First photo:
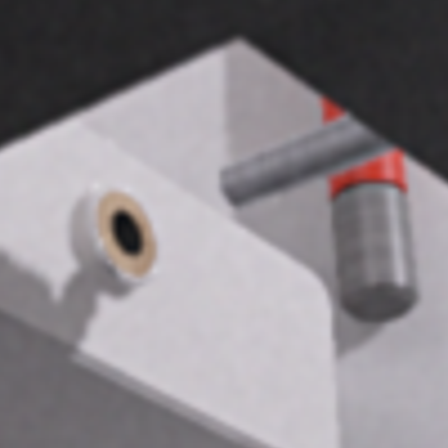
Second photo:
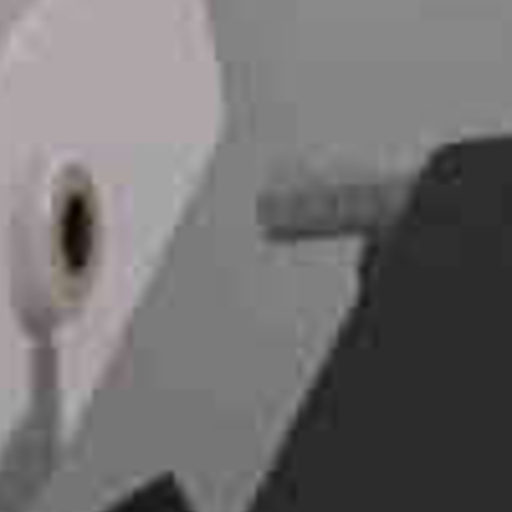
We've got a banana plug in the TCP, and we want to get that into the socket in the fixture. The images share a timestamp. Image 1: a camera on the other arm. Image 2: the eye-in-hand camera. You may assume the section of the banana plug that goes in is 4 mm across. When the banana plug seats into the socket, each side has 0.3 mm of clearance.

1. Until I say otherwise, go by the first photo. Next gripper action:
It's lined up and straight, so slide it straight in.
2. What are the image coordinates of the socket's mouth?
x=126, y=233
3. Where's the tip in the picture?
x=228, y=189
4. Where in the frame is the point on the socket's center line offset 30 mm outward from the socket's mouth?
x=430, y=105
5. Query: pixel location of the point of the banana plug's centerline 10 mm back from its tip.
x=330, y=149
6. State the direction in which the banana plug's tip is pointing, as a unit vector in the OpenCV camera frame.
[-0.75, 0.27, 0.61]
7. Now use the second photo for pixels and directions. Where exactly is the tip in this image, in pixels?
x=262, y=208
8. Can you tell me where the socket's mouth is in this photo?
x=75, y=233
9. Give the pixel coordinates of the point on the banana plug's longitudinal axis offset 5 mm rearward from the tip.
x=348, y=200
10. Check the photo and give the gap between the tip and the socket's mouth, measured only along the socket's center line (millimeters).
11 mm
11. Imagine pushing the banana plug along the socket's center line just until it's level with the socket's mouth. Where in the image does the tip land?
x=75, y=232
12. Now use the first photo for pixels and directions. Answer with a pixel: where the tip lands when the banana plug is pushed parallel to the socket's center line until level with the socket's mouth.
x=127, y=232
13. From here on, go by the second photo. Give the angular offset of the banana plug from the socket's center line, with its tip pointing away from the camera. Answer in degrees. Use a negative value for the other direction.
-0.6
